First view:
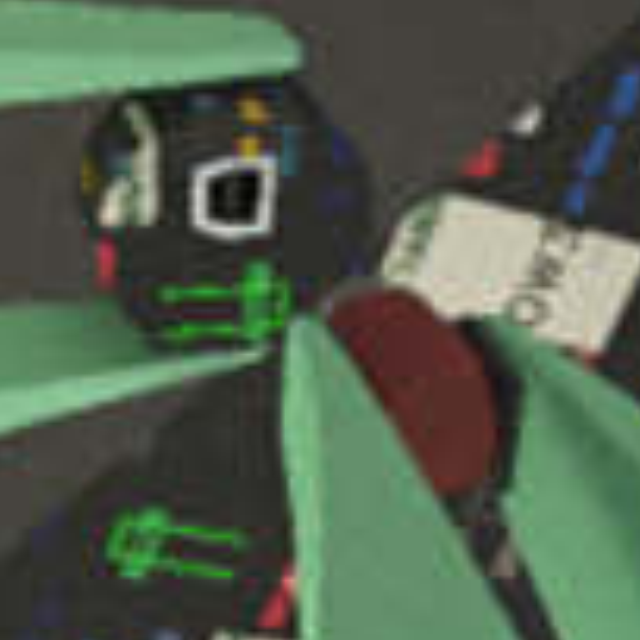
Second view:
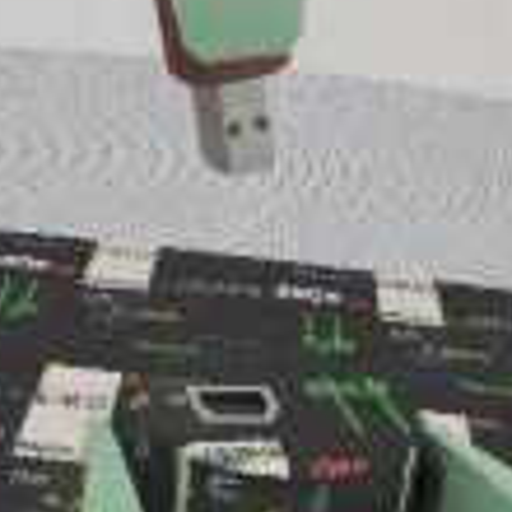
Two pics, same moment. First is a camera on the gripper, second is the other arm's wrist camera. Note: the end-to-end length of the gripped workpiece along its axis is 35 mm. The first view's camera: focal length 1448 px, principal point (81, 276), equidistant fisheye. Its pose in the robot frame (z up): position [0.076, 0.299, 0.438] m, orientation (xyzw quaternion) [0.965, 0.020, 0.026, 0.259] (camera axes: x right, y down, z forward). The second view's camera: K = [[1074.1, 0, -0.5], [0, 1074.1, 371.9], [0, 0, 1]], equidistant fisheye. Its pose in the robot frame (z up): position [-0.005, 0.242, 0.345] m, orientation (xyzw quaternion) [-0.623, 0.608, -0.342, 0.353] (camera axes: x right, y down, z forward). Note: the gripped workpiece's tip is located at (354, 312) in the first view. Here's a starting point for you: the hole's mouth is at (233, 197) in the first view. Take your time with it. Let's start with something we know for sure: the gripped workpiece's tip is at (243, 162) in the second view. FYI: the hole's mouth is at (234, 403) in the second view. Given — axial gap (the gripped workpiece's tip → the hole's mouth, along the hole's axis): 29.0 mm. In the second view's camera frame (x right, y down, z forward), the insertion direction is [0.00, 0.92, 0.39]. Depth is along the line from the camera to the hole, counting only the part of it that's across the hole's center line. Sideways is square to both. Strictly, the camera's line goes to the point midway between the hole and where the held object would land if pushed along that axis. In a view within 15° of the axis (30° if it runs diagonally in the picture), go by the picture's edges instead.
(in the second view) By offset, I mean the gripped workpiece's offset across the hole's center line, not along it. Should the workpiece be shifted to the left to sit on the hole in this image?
No
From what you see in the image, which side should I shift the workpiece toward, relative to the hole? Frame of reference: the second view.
The right
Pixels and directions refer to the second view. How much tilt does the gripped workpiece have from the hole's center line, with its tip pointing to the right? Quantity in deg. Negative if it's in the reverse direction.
10.6
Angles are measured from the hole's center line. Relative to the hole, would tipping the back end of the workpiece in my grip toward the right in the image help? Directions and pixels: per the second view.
Yes
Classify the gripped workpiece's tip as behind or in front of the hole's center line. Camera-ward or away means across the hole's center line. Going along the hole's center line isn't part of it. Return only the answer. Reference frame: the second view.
Behind
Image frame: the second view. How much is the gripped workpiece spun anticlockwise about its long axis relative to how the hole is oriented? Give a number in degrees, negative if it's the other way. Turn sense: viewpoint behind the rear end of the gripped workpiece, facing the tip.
7.8
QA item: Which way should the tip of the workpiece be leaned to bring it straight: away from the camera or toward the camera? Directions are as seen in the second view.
The tip should be leaned 10.7° toward the camera.
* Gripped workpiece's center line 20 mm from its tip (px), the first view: (398, 377)
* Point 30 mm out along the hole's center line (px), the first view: (305, 320)
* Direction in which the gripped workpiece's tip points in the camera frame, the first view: [-0.05, -0.30, 0.95]
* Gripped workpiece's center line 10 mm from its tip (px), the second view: (231, 84)
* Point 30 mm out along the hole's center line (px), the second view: (253, 165)
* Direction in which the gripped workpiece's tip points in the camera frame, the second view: [0.22, 0.84, 0.50]
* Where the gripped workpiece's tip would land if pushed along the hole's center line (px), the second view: (226, 383)
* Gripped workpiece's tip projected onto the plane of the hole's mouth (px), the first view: (278, 195)
